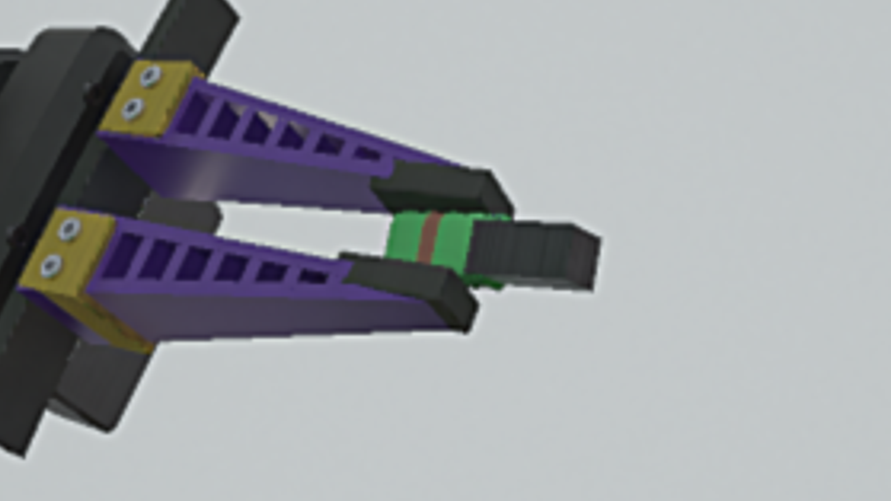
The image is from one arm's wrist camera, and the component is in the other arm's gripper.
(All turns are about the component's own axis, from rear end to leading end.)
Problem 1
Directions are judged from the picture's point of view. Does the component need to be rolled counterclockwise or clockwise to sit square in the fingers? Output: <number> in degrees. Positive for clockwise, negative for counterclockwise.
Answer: 16

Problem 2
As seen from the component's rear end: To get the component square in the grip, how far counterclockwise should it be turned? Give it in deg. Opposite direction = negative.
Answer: 16

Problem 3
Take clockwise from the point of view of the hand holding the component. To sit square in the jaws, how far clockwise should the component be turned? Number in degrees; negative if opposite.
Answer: -16
